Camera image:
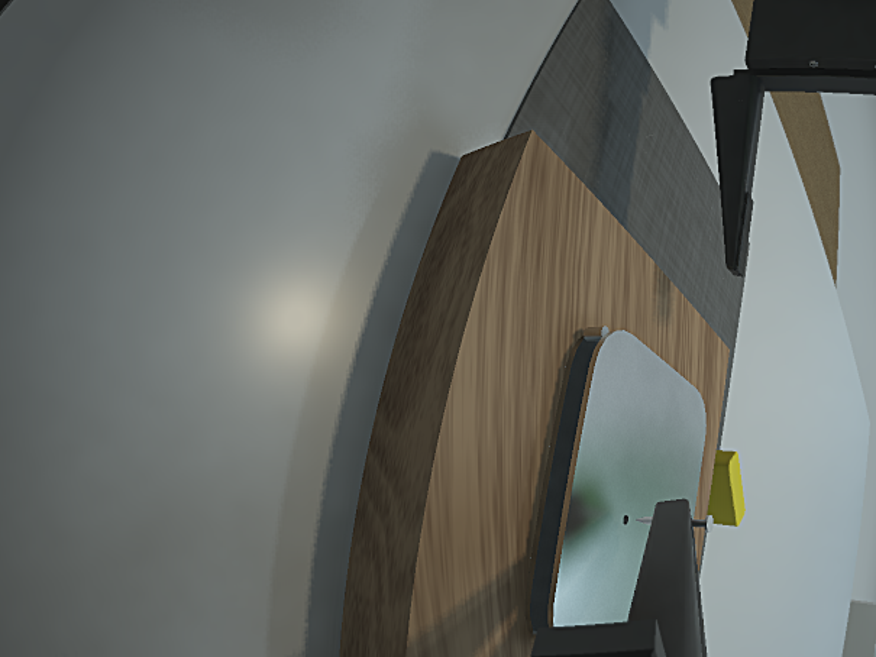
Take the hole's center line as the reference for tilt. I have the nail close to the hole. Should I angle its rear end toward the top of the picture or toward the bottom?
Bottom
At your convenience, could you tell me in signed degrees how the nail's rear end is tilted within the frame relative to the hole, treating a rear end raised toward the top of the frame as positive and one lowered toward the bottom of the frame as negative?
+4°
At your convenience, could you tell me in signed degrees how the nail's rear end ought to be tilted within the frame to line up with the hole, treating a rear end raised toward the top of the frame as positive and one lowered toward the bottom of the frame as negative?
-4°
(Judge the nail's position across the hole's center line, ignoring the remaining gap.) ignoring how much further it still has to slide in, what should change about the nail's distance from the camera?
make it farther
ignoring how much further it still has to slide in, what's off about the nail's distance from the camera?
it's too close
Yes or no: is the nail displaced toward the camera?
Yes
